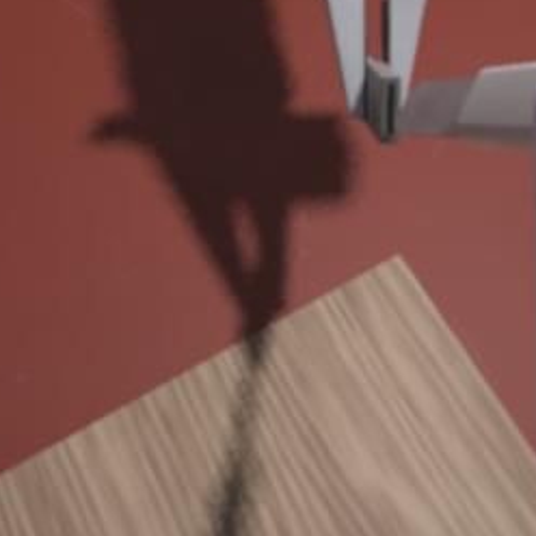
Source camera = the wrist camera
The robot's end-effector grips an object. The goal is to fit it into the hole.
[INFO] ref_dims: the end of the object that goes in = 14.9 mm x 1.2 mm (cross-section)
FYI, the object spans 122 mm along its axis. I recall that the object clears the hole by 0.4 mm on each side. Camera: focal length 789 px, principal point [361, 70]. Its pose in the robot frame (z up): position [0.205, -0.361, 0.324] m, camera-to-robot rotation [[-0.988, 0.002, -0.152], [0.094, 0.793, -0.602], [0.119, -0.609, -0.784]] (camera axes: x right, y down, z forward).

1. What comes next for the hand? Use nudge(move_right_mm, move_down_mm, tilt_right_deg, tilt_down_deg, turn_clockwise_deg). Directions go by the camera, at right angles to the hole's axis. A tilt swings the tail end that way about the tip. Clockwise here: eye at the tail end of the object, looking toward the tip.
nudge(-1.7, 2.4, -8, 11, -29)
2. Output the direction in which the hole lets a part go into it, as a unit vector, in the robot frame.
[0.00, -0.73, -0.69]
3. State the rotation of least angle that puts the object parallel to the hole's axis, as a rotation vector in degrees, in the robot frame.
[-12, 5, -6]
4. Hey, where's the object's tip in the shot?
[402, 107]
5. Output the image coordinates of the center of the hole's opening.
[390, 110]
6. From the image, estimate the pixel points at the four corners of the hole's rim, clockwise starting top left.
[387, 83], [394, 83], [393, 137], [386, 137]
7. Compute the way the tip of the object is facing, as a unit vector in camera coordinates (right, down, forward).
[-0.29, 0.05, 0.96]
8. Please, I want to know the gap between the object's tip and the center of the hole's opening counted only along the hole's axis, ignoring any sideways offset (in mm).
8.4 mm
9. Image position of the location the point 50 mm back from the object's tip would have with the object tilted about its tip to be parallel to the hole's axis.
[449, 155]
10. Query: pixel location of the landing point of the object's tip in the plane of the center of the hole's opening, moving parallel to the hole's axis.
[396, 102]
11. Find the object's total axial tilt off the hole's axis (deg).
14°
